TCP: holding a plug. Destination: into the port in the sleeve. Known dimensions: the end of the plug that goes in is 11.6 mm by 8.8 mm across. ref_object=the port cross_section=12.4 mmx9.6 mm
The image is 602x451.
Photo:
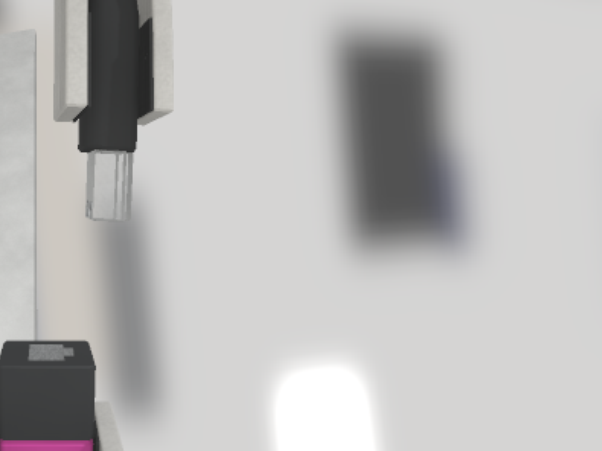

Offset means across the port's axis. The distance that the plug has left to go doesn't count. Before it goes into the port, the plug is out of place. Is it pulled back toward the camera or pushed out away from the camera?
Pushed out
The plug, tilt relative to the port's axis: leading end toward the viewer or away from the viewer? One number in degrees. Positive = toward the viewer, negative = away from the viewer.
-1
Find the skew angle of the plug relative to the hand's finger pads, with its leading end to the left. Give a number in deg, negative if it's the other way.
1
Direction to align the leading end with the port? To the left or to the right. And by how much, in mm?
left, 12 mm
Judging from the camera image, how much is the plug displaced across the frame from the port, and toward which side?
12 mm toward the right
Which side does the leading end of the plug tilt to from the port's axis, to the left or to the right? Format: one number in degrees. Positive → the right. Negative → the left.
-1
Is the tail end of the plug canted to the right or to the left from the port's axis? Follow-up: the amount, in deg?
right, 1°
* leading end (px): [103, 219]
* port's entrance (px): [46, 352]
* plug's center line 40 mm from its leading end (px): [109, 41]
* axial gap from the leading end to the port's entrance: 28 mm
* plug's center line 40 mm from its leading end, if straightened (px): [104, 43]
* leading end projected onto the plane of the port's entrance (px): [101, 342]
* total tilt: 2°
